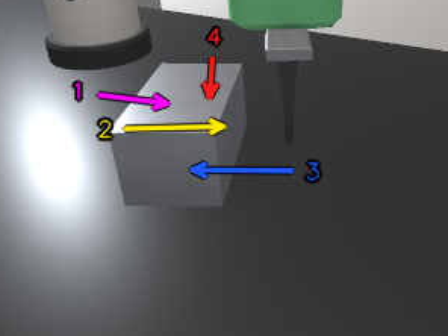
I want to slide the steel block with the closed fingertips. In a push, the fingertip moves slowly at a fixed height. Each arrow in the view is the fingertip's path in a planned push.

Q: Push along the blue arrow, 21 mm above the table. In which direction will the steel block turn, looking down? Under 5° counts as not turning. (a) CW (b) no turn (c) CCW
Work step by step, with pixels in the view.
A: The push goes from [291, 170] to [192, 169].
In the view, it goes mostly left.
The center of mass is at [189, 127].
The push's line passes below the center of mass.
Pushing left, below the center of mass, turns it clockwise.
Answer: a
